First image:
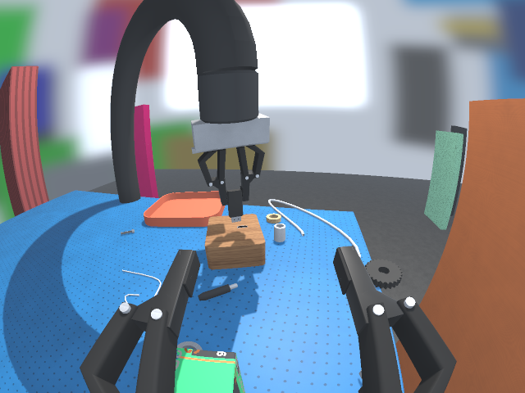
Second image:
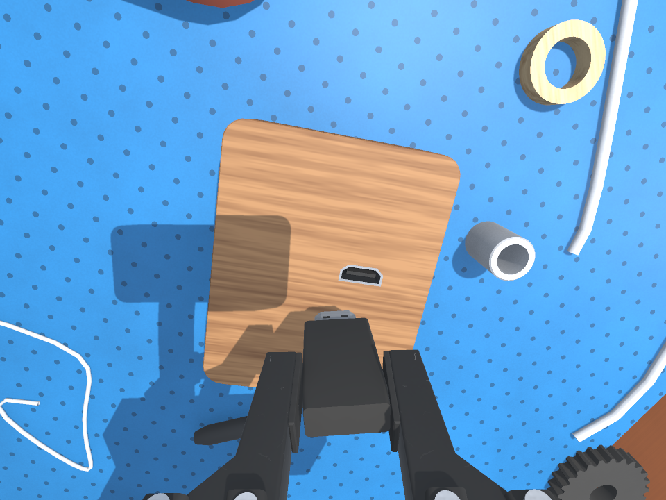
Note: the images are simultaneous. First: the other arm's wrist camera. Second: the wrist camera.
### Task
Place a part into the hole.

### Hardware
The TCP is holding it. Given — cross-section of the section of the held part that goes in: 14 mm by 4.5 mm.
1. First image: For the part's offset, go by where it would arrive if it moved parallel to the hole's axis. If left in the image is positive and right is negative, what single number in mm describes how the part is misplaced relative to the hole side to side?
+8.8 mm

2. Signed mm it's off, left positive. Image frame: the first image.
8.8 mm

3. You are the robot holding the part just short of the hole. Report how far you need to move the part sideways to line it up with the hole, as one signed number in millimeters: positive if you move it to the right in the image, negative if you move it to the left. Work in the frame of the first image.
+8.8 mm

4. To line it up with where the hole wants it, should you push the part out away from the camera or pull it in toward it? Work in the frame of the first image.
Push out

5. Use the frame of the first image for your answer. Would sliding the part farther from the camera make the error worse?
No

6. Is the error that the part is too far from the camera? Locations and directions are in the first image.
No

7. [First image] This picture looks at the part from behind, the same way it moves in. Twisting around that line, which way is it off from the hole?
Counterclockwise.

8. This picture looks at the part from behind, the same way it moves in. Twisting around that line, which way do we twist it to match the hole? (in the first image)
Clockwise.
